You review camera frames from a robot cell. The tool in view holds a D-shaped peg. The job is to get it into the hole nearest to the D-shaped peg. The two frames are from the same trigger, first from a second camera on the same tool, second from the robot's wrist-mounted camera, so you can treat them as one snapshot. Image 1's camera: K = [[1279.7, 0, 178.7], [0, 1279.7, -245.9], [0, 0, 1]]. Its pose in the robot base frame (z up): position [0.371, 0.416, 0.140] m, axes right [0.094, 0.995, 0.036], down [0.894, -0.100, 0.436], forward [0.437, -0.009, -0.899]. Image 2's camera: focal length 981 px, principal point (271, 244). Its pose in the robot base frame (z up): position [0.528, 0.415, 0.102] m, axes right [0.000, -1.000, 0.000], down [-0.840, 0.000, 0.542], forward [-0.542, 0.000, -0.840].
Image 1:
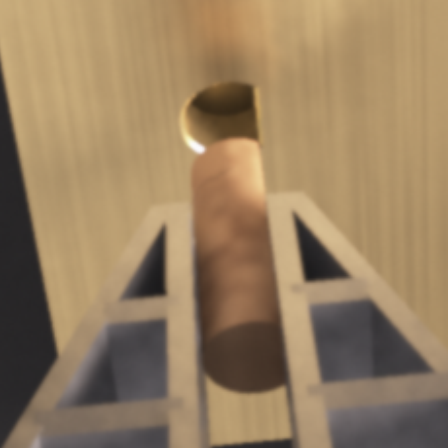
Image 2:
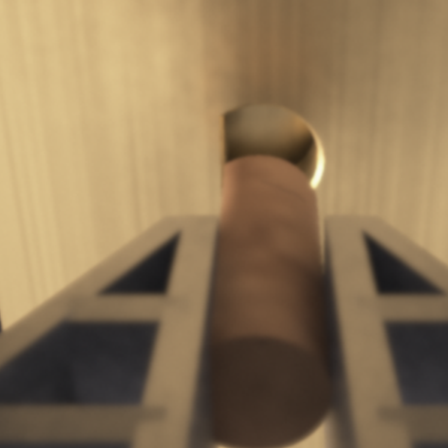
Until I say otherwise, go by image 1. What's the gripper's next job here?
It's lined up and straight, so push it straight in.
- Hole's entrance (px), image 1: (229, 120)
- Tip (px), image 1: (234, 172)
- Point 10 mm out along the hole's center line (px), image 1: (235, 179)
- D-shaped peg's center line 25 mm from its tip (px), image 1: (253, 353)
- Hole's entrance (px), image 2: (260, 160)
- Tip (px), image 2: (259, 207)
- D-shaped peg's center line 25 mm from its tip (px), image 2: (255, 390)
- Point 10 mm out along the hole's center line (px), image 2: (259, 213)
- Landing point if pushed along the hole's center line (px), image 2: (260, 160)
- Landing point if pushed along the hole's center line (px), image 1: (229, 120)
